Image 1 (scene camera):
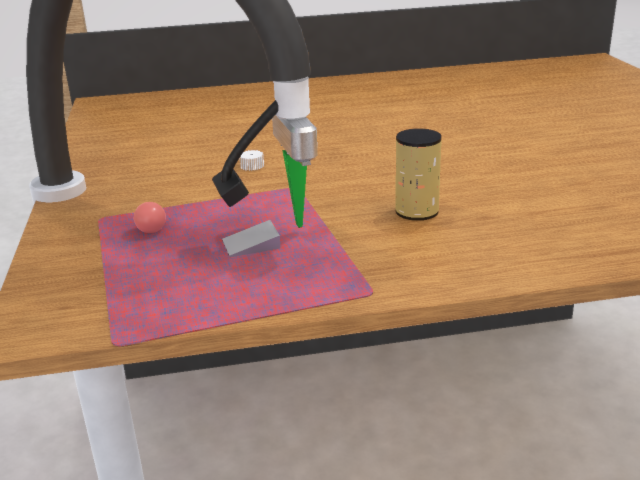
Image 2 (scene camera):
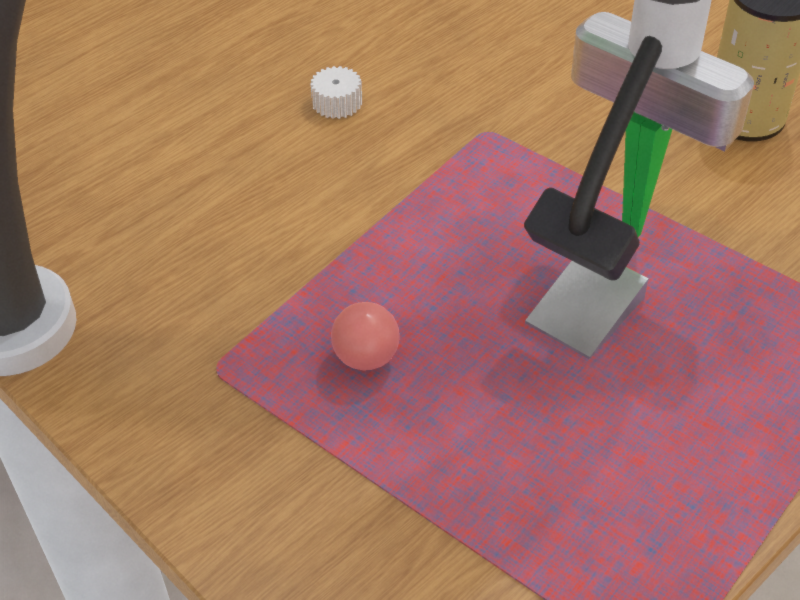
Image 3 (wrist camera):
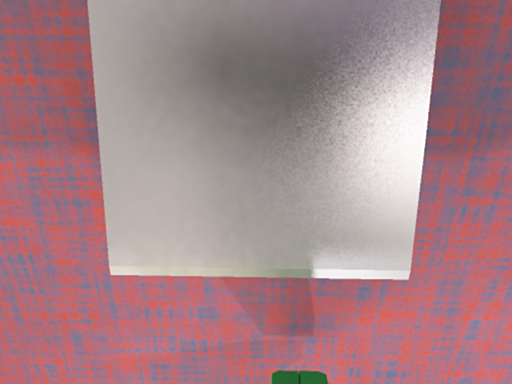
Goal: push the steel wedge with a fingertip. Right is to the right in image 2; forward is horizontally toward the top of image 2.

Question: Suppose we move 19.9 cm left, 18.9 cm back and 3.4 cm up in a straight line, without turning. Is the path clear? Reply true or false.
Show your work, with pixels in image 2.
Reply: Path of the gripper's tip: (630, 235) to (357, 414)
Height above the table: 1.1 cm to 4.4 cm
After 3.6 cm, a finger hits the steel wedge at (599, 253).
Answer: false
